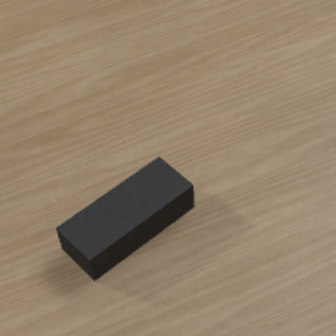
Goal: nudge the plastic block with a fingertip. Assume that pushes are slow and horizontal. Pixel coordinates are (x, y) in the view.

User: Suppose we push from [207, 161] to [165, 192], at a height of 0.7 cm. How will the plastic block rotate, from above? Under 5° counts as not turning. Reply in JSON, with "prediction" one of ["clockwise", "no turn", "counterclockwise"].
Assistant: {"prediction": "no turn"}
